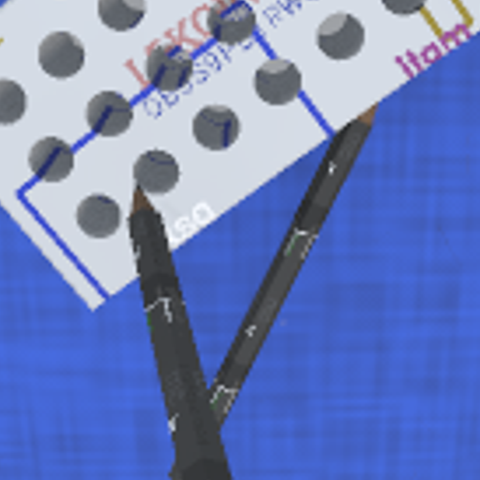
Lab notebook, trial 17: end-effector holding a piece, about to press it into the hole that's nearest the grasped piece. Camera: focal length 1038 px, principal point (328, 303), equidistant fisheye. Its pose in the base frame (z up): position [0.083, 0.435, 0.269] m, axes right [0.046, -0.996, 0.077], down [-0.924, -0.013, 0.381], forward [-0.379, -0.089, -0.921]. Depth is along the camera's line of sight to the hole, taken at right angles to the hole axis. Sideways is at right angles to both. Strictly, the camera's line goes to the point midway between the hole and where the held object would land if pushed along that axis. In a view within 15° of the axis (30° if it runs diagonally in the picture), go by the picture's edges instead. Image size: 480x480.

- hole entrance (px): (156, 172)
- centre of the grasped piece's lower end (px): (136, 185)
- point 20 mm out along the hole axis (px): (148, 198)
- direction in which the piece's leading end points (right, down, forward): [-0.26, -0.53, 0.81]
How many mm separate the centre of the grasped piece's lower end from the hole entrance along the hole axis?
Hard to tell from this far: probably 0 to 24 mm. A closer look would settle it.
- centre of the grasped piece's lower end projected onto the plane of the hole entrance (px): (138, 179)
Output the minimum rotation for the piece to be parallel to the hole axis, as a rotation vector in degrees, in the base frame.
[-11, 10, 0]
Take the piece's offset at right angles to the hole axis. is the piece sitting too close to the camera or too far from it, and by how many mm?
too far from the camera, 2.8 mm
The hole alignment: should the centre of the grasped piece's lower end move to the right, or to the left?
right
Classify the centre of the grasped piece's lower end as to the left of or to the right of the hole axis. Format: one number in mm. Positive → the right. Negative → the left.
-3.1
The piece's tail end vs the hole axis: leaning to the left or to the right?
right
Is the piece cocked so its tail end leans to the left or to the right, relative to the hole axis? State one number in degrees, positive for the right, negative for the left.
+13.6
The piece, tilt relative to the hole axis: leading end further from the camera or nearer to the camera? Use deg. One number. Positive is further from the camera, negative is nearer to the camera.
-6.4
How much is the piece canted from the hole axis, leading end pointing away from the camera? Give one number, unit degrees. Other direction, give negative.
-6.4
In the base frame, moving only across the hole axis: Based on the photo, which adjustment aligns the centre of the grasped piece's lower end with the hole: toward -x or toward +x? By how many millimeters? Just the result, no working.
+x, 1.7 mm
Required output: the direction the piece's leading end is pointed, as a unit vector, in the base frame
[0.18, 0.19, -0.97]
